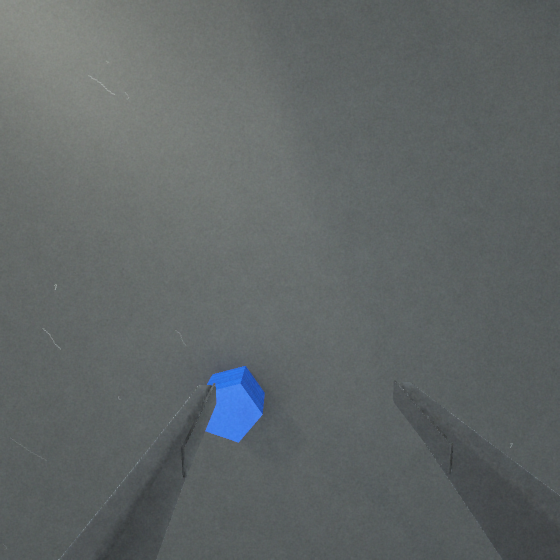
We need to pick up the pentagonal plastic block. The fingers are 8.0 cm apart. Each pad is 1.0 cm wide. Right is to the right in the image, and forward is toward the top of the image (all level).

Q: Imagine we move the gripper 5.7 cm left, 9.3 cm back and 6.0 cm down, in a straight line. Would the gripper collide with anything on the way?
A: No.

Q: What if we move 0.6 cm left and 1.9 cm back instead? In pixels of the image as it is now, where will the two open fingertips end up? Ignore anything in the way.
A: (205, 431) and (378, 429)

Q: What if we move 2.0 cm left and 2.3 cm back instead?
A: (175, 440) and (347, 438)
